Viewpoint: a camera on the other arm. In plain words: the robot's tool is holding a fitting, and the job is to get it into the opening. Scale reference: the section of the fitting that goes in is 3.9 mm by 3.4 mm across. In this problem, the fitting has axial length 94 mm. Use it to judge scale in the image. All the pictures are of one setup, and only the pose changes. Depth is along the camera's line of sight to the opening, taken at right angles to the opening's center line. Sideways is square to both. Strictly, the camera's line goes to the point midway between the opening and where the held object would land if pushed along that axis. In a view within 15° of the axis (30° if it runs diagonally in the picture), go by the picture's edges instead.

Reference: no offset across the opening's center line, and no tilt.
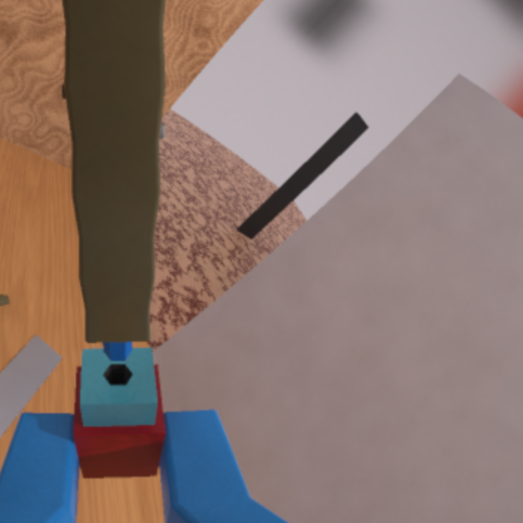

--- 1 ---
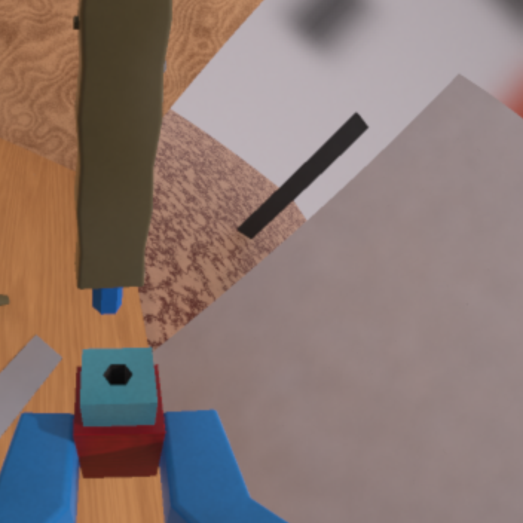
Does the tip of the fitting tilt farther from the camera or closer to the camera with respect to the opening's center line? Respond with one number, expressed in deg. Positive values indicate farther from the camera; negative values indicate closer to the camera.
-3
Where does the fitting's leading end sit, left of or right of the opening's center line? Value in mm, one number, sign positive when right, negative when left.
-1.3
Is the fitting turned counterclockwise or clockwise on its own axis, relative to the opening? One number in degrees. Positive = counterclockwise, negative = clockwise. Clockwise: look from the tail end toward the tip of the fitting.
7
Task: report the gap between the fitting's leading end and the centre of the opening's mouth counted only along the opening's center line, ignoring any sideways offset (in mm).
10.8 mm

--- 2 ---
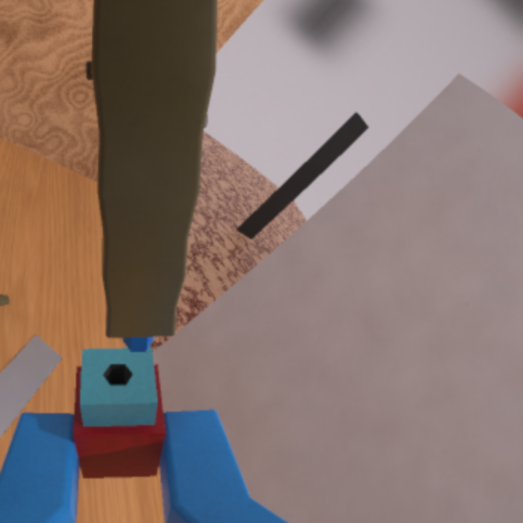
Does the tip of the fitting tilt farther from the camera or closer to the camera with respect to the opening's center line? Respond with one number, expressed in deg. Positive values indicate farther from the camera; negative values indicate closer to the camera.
8
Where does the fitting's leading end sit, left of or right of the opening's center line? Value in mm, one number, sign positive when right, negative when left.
2.6
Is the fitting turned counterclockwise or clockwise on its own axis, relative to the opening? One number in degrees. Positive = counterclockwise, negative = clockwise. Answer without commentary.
0
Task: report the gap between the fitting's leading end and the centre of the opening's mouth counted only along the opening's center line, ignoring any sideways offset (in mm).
8.2 mm

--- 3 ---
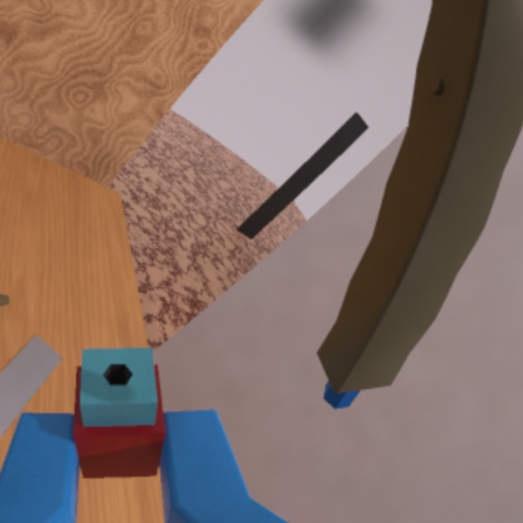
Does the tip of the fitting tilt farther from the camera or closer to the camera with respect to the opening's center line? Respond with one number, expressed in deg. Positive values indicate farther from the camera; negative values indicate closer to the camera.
-1
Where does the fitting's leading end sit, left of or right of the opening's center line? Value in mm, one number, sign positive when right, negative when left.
27.9
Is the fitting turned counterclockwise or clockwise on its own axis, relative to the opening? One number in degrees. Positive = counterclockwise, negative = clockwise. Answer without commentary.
0
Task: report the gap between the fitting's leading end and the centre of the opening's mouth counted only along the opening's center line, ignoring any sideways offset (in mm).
11.0 mm

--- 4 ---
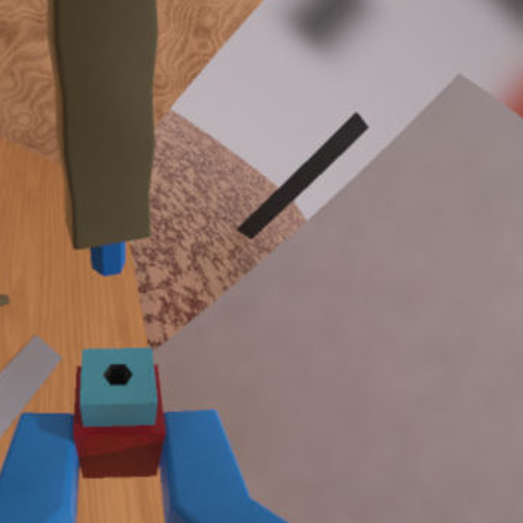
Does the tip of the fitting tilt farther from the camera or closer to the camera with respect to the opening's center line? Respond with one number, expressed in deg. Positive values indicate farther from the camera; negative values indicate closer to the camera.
3
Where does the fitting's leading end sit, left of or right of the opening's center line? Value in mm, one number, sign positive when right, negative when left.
-0.9
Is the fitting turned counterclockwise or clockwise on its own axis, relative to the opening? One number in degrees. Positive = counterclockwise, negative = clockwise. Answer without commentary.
13
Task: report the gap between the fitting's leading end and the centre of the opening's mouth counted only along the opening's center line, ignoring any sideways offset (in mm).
19.2 mm
